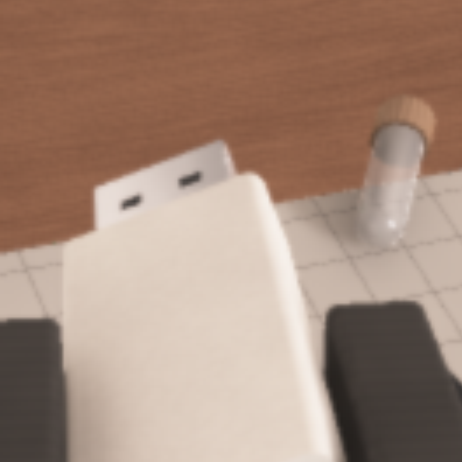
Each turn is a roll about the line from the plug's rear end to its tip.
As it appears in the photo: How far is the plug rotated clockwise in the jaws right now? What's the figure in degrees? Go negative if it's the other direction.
-20.2

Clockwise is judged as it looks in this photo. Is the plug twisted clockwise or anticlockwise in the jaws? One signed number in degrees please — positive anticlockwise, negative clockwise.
20.2

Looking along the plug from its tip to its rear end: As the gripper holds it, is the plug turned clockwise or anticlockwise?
Clockwise
